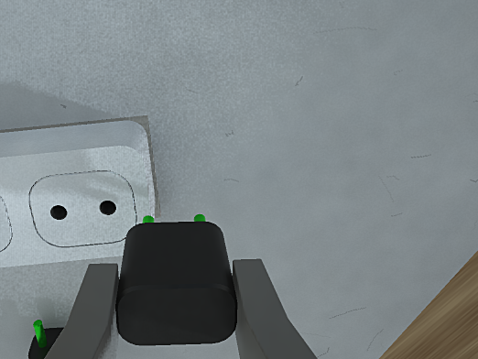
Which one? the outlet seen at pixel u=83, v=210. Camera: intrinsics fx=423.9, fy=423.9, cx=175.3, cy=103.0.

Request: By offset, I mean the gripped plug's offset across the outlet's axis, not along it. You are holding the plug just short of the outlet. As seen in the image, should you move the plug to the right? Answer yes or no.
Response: No
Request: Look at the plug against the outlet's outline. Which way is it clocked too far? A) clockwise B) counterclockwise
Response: A
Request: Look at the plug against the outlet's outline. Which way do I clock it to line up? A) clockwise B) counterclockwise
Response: B
